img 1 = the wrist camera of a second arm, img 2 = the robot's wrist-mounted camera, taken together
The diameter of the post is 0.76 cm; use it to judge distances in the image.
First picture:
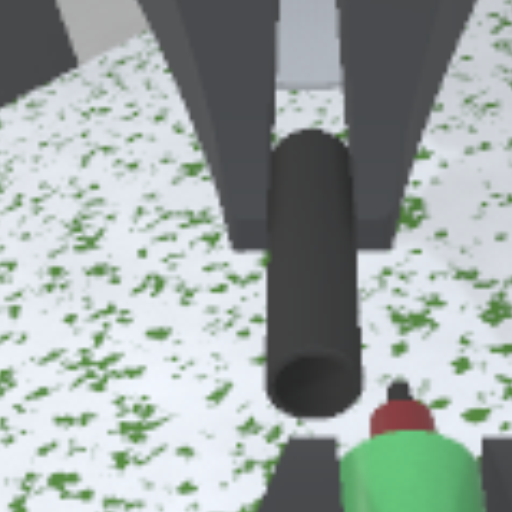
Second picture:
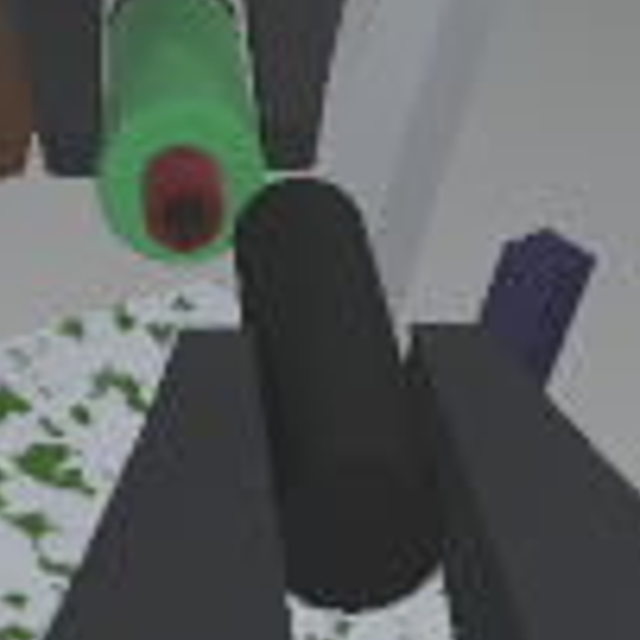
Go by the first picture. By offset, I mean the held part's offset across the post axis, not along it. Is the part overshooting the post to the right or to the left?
left
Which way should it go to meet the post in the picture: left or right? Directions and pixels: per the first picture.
Right
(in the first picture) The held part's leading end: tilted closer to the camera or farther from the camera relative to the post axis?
Closer
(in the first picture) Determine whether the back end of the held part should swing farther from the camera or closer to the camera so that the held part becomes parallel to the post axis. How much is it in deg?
Closer, 3°
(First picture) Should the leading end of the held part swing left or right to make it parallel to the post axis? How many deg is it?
0°
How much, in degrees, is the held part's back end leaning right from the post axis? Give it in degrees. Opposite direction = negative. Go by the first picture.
0
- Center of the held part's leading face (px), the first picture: (313, 386)
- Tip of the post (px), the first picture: (398, 387)
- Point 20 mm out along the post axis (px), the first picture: (389, 267)
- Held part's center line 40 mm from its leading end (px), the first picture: (311, 182)
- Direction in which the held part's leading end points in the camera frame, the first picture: [0.00, 0.70, -0.71]
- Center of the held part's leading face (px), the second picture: (299, 237)
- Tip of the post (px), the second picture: (185, 235)
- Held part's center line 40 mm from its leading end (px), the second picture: (349, 496)
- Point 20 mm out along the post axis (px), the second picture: (191, 330)
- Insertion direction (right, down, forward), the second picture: [-0.04, -0.38, 0.93]
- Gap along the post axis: 0 mm
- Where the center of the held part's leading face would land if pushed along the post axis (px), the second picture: (298, 235)
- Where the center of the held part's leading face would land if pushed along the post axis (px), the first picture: (313, 389)
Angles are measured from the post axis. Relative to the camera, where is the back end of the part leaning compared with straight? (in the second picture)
Away from the camera
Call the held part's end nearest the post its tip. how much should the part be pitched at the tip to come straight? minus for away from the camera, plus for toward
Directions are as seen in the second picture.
-3°
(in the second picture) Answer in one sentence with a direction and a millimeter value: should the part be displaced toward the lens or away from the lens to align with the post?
It should be displaced 2 mm toward the lens.
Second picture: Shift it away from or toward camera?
Toward
